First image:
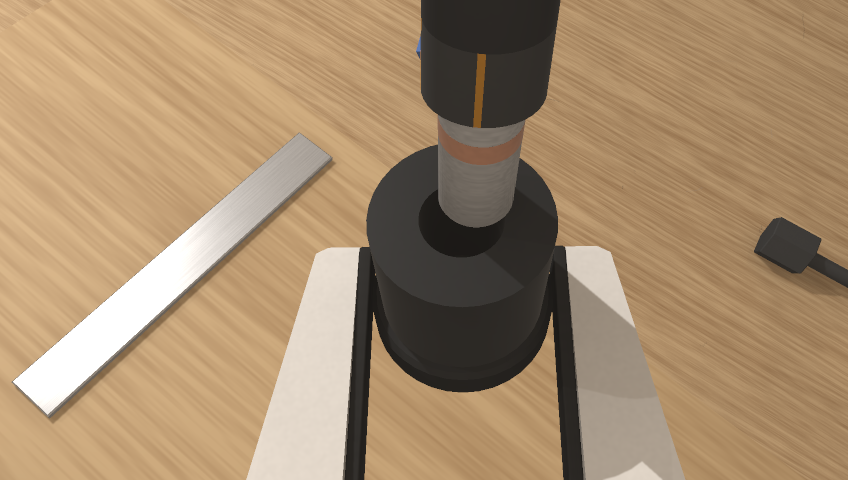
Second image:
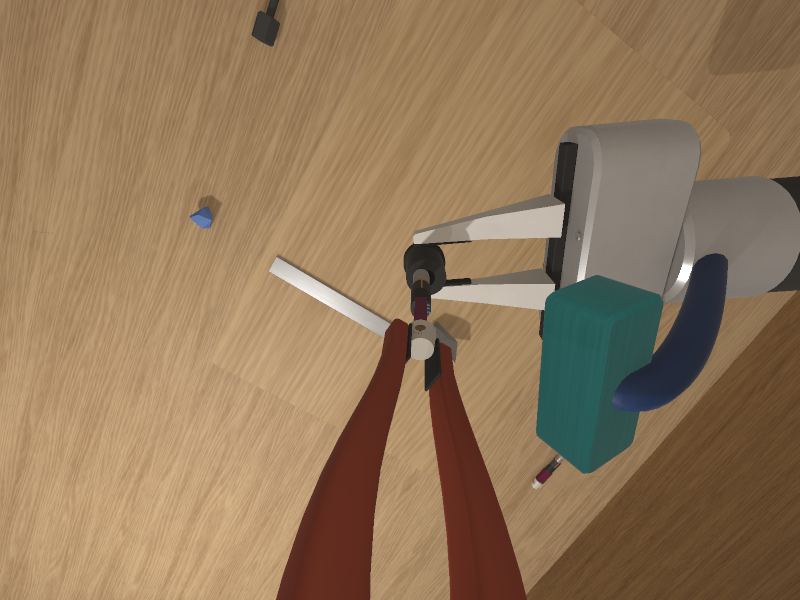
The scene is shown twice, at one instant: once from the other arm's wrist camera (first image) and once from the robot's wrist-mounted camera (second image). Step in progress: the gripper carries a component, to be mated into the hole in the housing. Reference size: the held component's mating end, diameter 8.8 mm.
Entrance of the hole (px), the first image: [461, 219]
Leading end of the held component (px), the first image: [475, 197]
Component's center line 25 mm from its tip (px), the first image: [487, 36]
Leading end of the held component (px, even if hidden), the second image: [421, 276]
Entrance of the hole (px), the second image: [426, 278]
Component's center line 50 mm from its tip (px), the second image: [420, 321]
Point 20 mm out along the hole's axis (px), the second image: [428, 294]
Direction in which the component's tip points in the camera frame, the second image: [0.05, -0.45, 0.89]
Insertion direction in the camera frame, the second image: [0.00, -0.48, 0.88]
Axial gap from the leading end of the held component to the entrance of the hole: 0 mm
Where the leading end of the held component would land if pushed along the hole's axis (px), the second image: [421, 275]
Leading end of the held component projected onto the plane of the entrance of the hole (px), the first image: [475, 199]
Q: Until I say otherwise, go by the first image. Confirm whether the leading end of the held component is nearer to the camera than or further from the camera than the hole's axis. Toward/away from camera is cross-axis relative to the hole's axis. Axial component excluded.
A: Further
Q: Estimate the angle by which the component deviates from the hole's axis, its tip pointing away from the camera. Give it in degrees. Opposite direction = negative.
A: -2.8
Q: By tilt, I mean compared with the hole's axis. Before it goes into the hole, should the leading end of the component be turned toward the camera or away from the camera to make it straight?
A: away
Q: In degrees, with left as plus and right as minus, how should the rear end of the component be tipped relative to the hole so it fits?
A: +1.7°
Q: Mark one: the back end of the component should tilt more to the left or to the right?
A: left
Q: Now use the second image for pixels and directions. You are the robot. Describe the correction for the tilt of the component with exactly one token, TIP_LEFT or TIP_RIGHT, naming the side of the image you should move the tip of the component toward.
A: TIP_LEFT
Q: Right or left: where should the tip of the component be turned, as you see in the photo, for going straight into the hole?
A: left
